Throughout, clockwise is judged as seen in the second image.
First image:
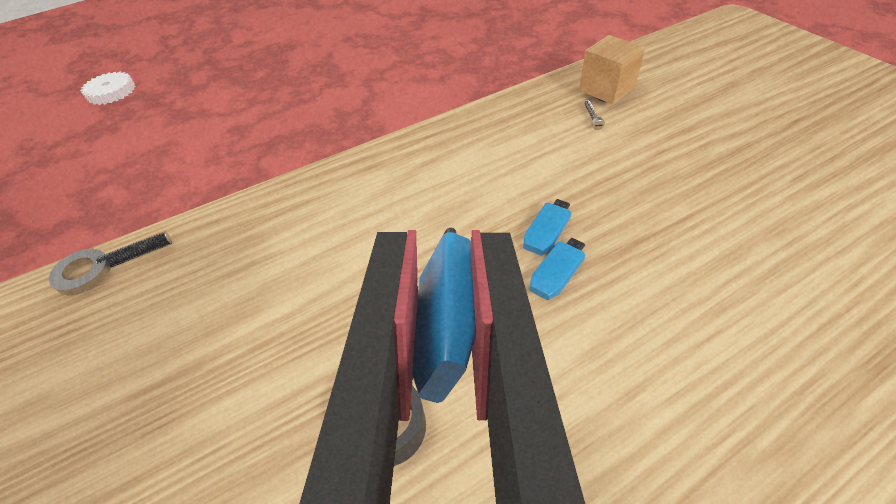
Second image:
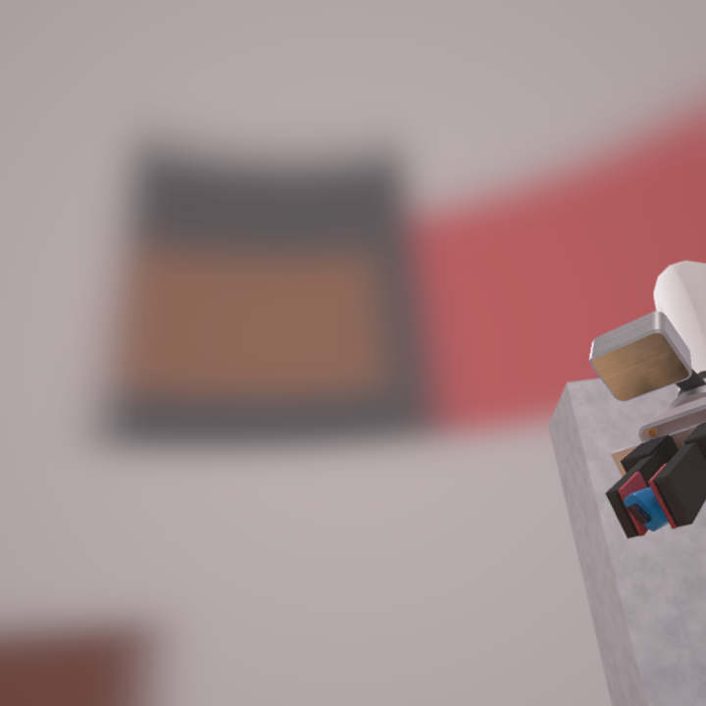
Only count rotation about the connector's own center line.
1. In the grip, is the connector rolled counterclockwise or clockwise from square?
counterclockwise
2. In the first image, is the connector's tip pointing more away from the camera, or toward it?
away
